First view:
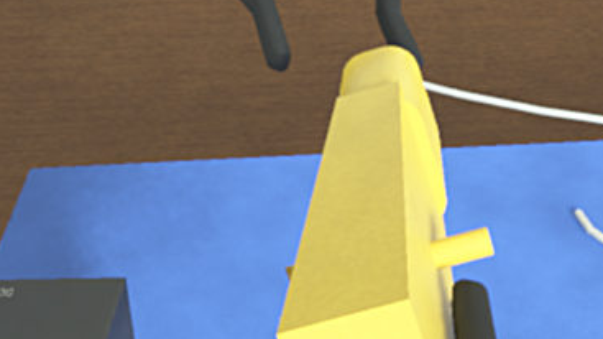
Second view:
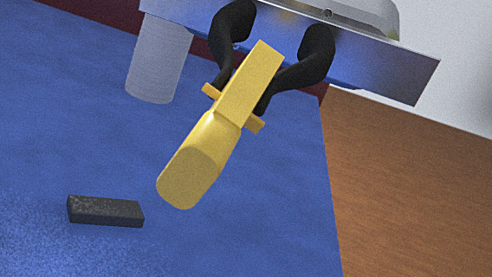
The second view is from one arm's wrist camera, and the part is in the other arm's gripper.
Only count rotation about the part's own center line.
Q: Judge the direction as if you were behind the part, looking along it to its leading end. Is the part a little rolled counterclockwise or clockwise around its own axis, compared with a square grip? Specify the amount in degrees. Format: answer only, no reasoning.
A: 16.8° counterclockwise

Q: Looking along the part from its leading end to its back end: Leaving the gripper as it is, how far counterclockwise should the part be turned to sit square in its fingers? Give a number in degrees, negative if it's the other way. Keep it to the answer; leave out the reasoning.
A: 16.8

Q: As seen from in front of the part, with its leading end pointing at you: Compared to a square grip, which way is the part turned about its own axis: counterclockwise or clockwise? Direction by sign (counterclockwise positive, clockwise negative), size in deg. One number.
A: -16.8

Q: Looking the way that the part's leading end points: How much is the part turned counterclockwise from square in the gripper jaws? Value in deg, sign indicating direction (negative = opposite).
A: 16.8
